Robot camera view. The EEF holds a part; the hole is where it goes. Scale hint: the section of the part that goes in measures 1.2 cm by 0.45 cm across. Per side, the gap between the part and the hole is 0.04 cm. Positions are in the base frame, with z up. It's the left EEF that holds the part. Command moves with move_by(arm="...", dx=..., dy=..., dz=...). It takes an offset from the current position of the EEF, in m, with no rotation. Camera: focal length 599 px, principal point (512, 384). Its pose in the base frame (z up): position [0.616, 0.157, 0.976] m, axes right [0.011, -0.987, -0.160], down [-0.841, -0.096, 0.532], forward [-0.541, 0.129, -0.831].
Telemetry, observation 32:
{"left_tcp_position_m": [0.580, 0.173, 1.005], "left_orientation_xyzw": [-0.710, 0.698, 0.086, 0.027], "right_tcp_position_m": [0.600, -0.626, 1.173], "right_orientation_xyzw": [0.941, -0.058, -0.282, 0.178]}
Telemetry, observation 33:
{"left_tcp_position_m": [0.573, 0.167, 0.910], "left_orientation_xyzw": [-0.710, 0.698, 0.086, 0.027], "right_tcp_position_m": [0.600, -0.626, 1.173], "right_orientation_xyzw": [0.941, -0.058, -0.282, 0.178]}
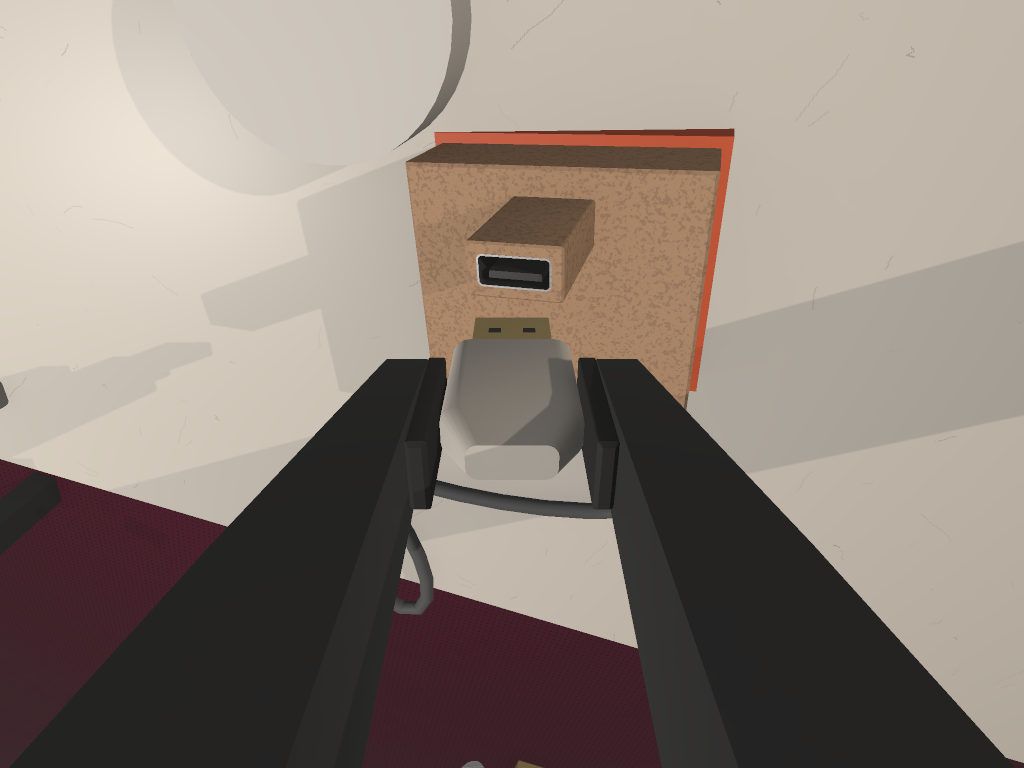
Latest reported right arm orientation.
[0.941, -0.058, -0.282, 0.178]
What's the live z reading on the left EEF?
0.910 m
